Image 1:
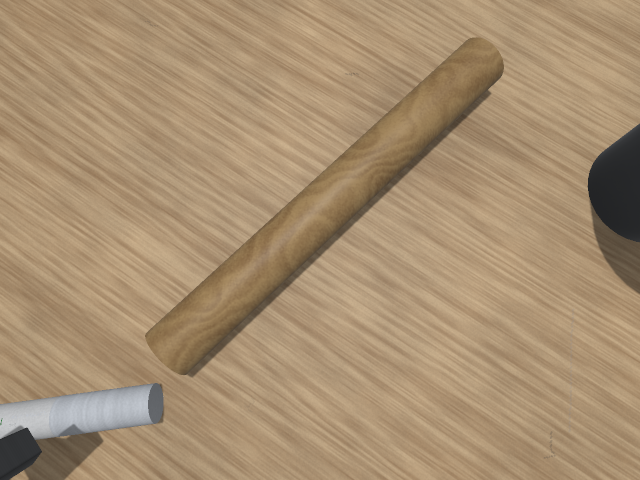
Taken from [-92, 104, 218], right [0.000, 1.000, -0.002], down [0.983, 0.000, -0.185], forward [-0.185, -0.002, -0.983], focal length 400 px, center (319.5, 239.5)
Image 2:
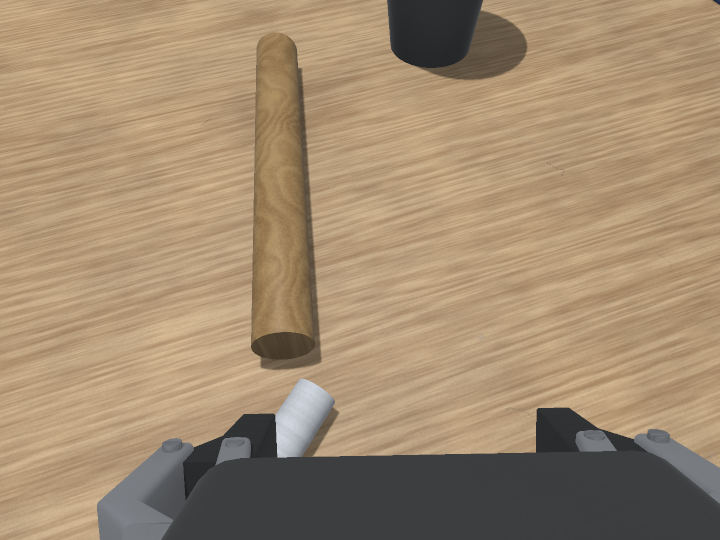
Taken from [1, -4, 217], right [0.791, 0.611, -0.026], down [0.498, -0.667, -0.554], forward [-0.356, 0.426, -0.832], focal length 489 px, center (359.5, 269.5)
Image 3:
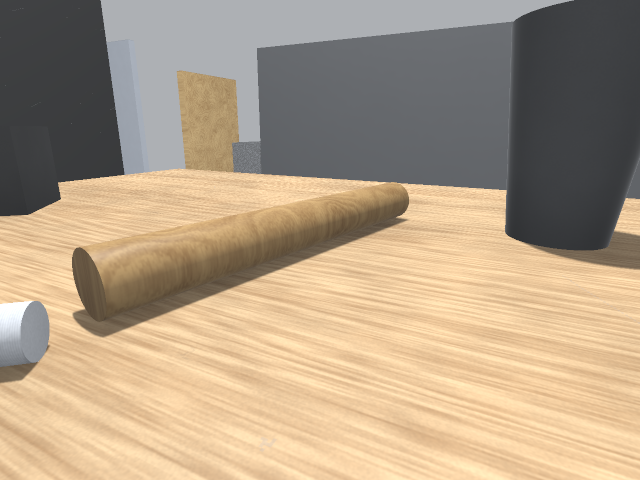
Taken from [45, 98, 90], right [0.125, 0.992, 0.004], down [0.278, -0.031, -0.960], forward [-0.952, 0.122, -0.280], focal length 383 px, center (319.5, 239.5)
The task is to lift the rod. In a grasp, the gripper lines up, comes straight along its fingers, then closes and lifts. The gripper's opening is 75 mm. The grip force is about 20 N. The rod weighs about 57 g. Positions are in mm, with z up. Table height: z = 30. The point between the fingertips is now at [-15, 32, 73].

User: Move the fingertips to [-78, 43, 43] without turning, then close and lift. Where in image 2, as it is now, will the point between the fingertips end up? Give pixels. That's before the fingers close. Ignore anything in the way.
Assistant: [286, 335]

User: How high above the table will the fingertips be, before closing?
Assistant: 13 mm

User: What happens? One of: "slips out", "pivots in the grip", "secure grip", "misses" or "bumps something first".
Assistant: secure grip

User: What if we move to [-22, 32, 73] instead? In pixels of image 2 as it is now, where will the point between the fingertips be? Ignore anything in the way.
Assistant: [387, 422]

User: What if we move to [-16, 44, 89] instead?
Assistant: [433, 383]

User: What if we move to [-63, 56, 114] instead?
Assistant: [320, 218]

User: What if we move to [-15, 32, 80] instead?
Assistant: [407, 429]

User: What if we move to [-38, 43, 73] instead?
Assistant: [365, 365]

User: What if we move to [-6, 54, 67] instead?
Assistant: [470, 402]

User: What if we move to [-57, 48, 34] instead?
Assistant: [337, 364]
